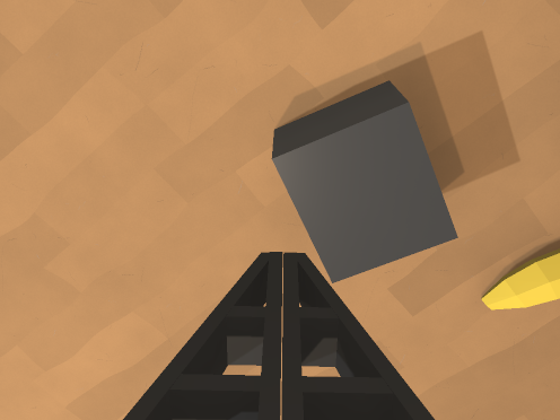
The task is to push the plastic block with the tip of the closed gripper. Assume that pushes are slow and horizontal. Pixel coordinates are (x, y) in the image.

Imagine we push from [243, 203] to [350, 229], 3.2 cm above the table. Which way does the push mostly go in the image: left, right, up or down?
right

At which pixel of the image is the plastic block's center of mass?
[361, 180]

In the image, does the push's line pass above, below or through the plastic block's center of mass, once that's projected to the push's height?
Below it

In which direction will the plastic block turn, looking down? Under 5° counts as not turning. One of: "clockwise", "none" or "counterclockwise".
counterclockwise
